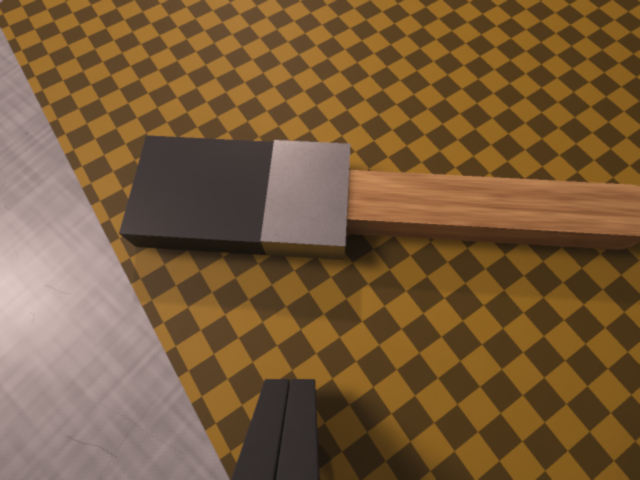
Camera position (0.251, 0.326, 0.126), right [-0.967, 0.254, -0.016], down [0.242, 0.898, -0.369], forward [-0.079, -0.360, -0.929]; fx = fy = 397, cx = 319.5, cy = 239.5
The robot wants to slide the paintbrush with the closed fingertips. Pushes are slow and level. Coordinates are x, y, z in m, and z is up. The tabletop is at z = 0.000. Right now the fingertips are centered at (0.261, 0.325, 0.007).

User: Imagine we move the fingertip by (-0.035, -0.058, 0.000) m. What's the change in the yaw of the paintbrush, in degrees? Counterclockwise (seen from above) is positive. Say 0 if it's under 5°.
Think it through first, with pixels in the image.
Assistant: The push goes from (290, 402) to (351, 194).
In the image, it goes mostly up.
The center of mass is at (348, 202).
The push's line passes through the center of mass.
Pushing up, through the center of mass, slides it with almost no turn.
Answer: 0
